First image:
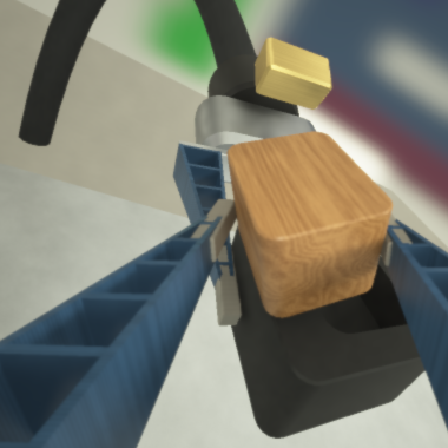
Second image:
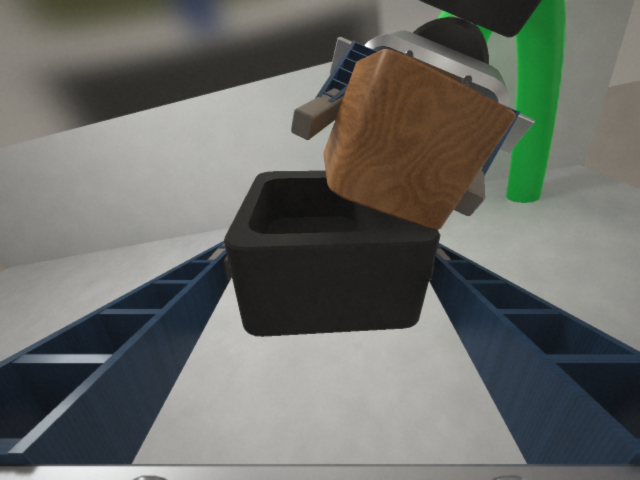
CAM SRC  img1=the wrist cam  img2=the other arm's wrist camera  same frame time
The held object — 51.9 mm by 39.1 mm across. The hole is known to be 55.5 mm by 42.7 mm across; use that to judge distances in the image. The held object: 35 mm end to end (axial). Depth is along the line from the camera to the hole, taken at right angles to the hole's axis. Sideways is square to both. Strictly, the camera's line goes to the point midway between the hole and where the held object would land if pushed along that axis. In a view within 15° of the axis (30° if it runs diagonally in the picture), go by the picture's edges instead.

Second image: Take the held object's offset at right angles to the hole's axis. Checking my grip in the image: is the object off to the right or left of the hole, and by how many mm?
Right, 23.3 mm

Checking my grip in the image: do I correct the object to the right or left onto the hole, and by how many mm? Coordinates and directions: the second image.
Left, 23.3 mm

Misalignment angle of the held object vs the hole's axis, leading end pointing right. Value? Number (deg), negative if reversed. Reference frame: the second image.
-21

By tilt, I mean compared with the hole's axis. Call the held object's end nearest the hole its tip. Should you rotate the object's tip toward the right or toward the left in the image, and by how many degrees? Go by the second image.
Toward the right, 21°

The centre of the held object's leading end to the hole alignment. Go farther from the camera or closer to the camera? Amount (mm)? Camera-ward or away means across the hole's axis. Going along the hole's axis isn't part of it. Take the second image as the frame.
2.4 mm farther

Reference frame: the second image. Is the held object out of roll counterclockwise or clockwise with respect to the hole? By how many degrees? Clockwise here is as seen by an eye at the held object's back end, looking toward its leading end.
2° clockwise

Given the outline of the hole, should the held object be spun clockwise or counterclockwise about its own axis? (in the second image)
Counterclockwise

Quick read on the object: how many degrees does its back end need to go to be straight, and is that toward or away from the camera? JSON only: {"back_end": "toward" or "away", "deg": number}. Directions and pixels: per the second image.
{"back_end": "toward", "deg": 2}

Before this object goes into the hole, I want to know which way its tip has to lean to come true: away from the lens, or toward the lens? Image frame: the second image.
Away from the lens

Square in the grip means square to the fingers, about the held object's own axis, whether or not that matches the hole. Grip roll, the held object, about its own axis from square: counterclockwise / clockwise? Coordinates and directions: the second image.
Counterclockwise
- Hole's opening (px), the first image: (345, 271)
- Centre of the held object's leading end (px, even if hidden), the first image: (299, 250)
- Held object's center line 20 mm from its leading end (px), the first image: (300, 210)
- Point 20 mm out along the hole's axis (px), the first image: (367, 235)
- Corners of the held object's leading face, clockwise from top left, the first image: (237, 220), (319, 201), (377, 288), (270, 321)
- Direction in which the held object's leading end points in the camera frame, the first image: [0.00, 0.76, 0.65]
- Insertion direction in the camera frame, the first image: [-0.34, 0.78, 0.52]
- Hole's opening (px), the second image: (312, 199)
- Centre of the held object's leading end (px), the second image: (373, 185)
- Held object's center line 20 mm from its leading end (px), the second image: (399, 132)
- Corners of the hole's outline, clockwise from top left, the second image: (266, 178), (354, 177), (382, 230), (243, 234)
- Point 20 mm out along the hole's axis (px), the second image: (310, 146)
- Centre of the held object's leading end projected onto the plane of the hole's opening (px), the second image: (371, 203)
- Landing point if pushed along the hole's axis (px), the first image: (293, 263)
